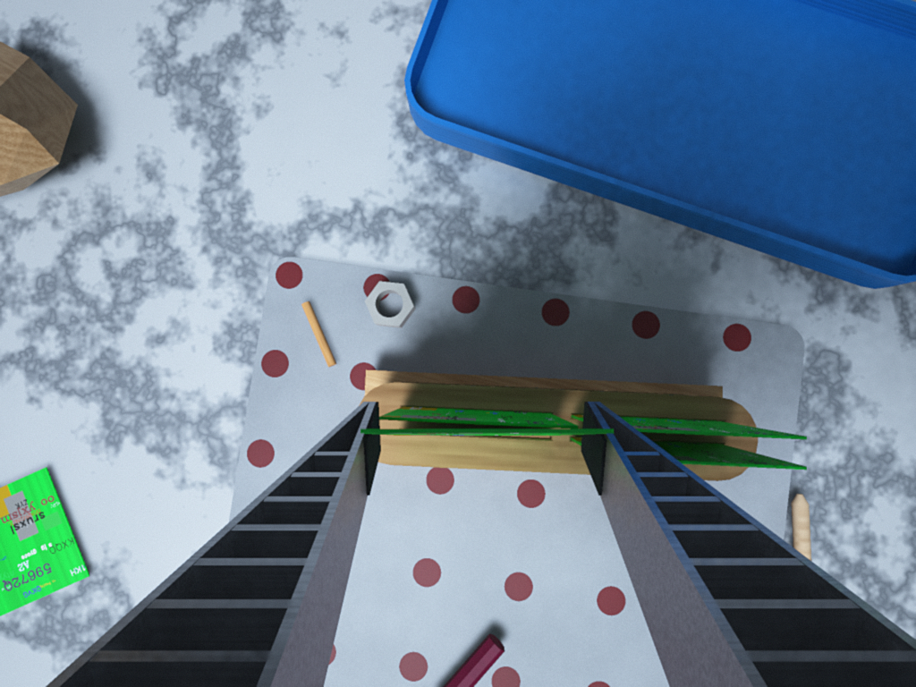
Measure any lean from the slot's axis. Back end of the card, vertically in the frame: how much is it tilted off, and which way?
6°, up
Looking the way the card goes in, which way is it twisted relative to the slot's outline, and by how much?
Counterclockwise, 3°
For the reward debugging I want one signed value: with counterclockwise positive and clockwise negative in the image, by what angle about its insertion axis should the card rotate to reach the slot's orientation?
-3°
